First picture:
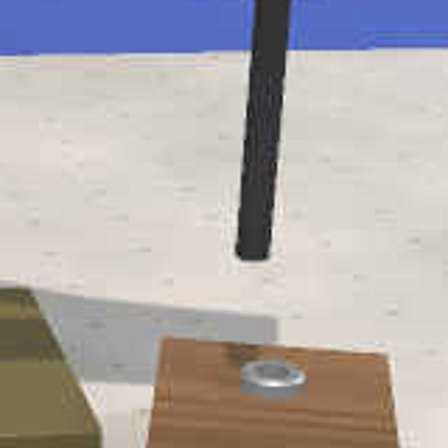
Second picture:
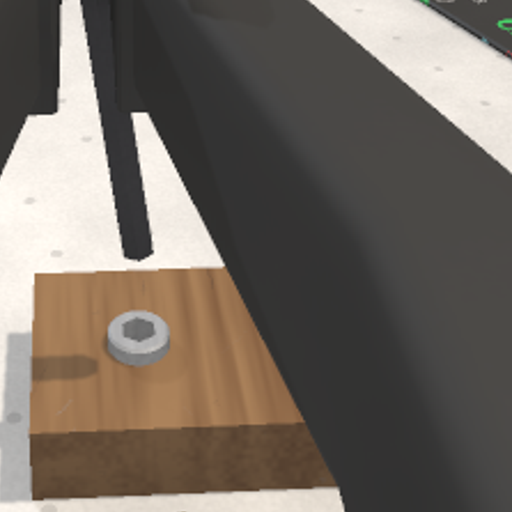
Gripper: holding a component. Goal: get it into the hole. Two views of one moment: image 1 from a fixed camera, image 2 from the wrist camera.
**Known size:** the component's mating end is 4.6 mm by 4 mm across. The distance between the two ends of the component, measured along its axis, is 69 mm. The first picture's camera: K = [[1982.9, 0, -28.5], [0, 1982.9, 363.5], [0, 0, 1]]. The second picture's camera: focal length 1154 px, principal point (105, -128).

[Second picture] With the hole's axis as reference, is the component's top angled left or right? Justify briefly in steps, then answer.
Leading end at (138, 252)
30 mm back along its center line: (105, 49)
If it were straight, that would be at (137, 46)
The difference has a component of 32.1 px left
At about 8.05 px/mm, that's 32.1 / 8.05 = 4.0 mm
Its top leans asin(4.0 / 30) = 8° that way, so its leading end points right
Final answer: Left

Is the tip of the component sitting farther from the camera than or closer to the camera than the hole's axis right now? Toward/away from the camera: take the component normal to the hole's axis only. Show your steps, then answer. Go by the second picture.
The second picture: leading end at (138, 252), hole at (138, 329)
The first picture: leading end at (252, 259), hole at (273, 370)
Let g be the gap along the axis, d the offset away from the second picture's camera, and s the offset to the right in the second picture
s ≈ 0.1 mm
In the second picture it looks 9.5 mm out along the axis: 0.77 g + 0.64 d = 9.5
In the first picture it looks -4.1 mm across the axis (right is positive): 1.0 d - 0.03 s = -4.1
Solving: g = 15.7 mm, d = -4.1 mm
Final answer: Closer

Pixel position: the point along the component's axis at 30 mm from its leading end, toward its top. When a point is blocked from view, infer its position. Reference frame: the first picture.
(270, 31)

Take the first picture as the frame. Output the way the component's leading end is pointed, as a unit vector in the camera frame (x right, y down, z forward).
[-0.04, 0.96, 0.27]

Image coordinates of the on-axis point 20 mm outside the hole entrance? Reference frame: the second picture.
(137, 206)

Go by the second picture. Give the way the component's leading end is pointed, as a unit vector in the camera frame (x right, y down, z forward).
[0.15, 0.94, 0.31]

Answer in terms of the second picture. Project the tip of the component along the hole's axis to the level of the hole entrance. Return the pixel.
(139, 349)

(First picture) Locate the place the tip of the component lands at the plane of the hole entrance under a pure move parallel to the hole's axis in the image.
(242, 367)
